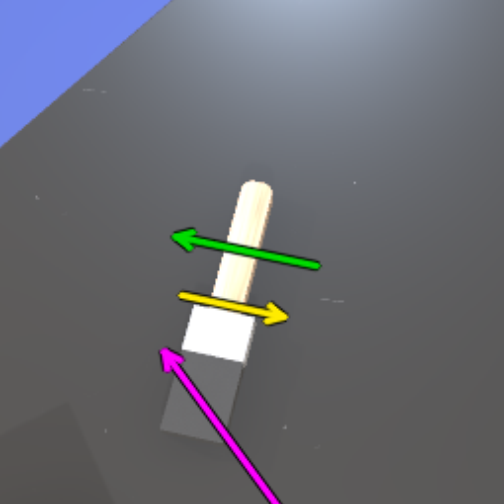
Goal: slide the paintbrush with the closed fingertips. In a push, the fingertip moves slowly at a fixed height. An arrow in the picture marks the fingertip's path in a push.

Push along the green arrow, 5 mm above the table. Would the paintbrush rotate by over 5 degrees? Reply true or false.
true
